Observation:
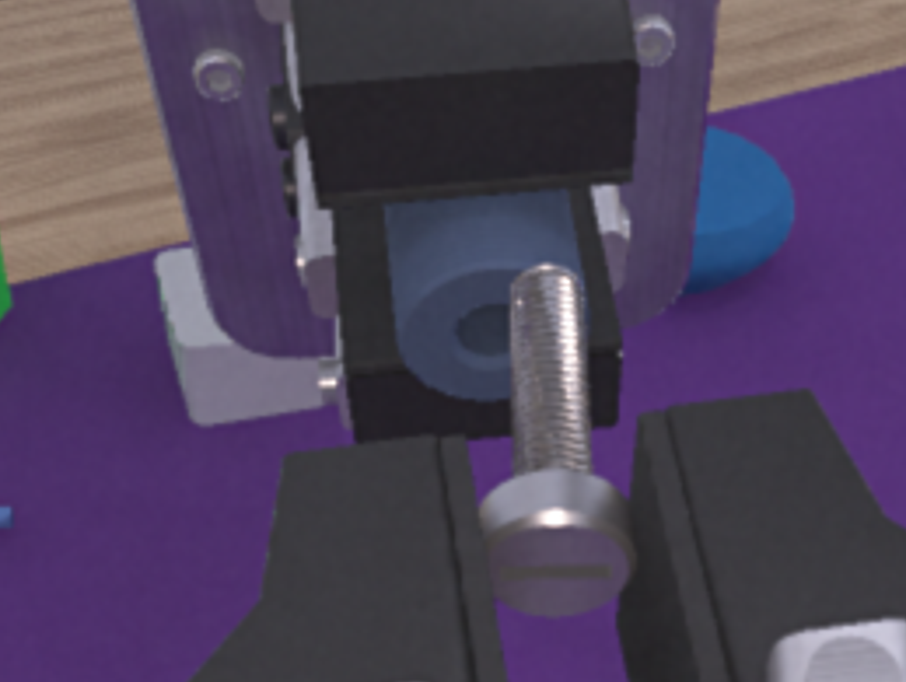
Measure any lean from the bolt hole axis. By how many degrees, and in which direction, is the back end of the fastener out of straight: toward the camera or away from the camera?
5°, toward the camera
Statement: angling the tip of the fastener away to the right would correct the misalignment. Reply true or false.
false
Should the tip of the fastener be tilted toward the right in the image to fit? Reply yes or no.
no
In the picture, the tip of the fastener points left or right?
right
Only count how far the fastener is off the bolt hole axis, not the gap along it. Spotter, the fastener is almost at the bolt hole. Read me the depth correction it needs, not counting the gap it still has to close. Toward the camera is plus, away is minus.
-8.9 mm
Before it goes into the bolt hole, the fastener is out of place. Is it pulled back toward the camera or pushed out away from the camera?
Pulled back
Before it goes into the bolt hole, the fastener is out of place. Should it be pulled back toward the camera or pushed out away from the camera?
Pushed out
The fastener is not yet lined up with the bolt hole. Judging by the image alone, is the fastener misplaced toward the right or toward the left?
Toward the right
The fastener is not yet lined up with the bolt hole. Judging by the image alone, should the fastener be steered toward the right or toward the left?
Toward the left
